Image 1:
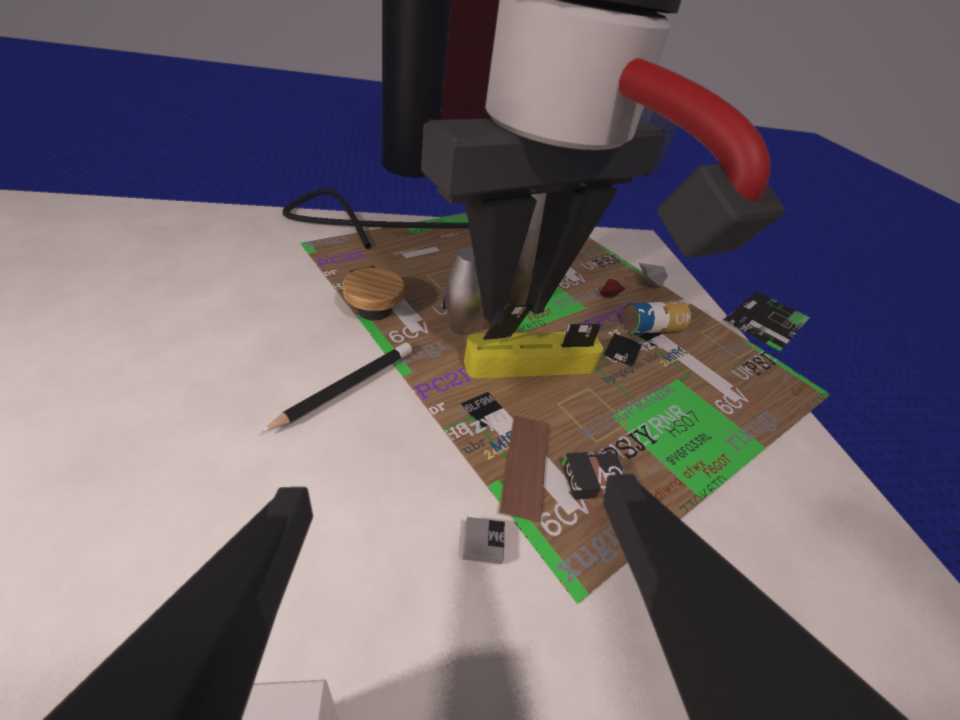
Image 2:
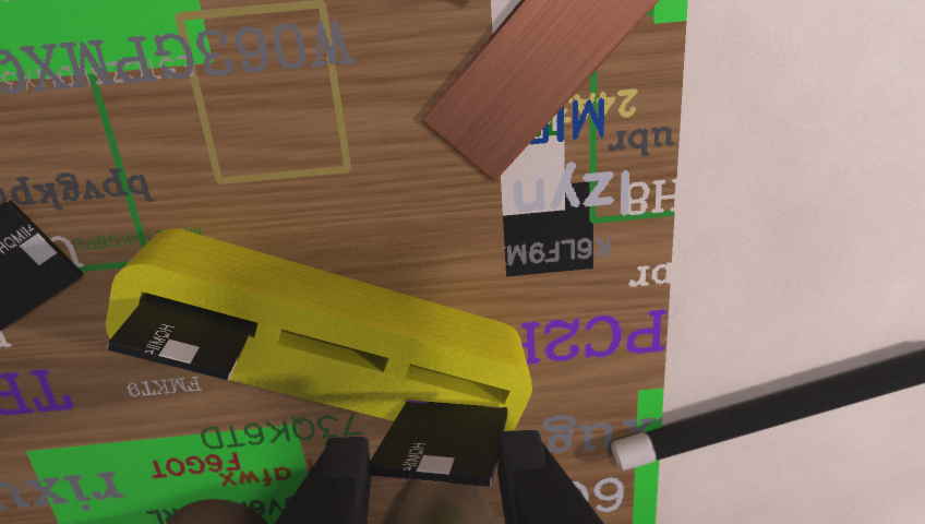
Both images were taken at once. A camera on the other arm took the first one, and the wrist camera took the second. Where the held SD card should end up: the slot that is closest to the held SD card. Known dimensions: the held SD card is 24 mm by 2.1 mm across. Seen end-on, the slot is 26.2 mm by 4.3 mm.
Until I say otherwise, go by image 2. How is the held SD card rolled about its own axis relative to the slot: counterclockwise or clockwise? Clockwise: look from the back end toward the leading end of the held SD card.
Counterclockwise
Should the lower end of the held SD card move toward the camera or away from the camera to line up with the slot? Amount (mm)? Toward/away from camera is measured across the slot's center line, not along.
Toward, 0.9 mm
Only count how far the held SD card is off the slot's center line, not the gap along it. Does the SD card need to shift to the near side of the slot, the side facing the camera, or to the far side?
near
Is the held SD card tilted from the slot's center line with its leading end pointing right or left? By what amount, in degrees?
Right, 12°
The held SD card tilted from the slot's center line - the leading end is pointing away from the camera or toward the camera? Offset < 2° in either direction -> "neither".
Away
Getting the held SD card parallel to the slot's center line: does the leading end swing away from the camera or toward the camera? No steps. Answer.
Toward
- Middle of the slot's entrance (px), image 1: [495, 347]
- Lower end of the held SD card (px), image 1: [497, 337]
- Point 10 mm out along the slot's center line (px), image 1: [497, 336]
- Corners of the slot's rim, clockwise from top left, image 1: [476, 345], [512, 344], [513, 348], [477, 349]
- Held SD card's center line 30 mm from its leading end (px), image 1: [517, 308]
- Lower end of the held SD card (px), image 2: [456, 407]
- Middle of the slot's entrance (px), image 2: [458, 384]
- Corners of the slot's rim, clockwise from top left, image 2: [410, 363], [510, 390], [504, 404], [404, 378]
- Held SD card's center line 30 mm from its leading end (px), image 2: [430, 471]
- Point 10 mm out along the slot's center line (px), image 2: [460, 409]
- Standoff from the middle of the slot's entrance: 7.8 mm
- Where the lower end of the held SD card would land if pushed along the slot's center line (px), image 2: [455, 387]
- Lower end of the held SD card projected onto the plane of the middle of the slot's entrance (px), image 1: [495, 346]
